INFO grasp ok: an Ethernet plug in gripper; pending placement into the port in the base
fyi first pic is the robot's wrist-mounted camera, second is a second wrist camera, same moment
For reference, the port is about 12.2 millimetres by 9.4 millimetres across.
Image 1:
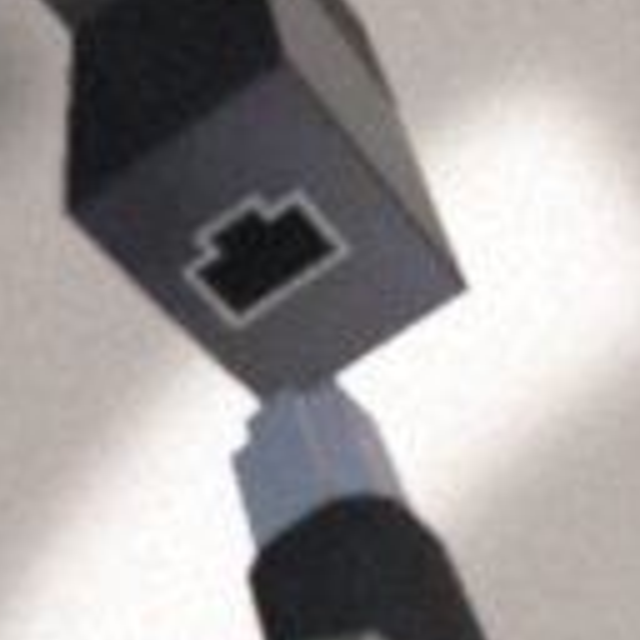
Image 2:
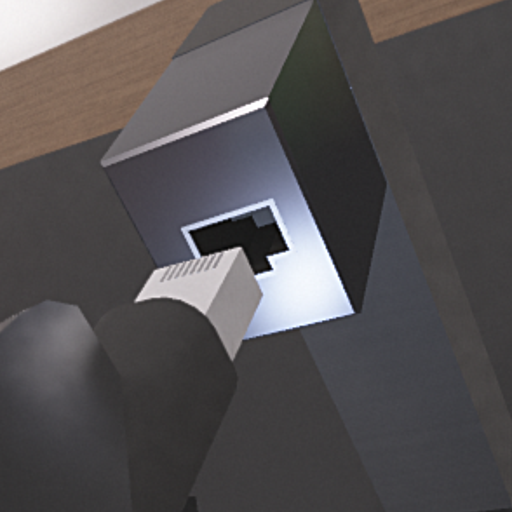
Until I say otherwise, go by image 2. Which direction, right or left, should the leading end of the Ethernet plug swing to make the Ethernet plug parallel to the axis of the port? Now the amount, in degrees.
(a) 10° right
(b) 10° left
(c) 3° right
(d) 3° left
d
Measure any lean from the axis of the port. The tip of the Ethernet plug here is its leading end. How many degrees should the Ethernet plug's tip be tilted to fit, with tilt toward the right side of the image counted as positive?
-3°
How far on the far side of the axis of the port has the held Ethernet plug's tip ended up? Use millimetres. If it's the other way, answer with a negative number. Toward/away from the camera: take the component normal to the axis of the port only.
-5.1
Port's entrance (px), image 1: (266, 261)
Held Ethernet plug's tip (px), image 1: (302, 435)
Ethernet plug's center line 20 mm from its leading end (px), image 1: (363, 611)
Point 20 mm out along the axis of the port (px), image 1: (296, 401)
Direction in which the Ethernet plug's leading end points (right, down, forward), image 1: [-0.40, -0.57, 0.72]
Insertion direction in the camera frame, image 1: [-0.34, -0.58, 0.74]
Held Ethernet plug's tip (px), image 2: (208, 281)
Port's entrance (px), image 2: (238, 240)
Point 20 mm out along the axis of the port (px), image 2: (203, 324)
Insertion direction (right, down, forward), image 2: [0.32, -0.61, 0.72]
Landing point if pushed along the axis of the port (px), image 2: (241, 206)
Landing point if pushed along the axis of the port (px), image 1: (273, 306)
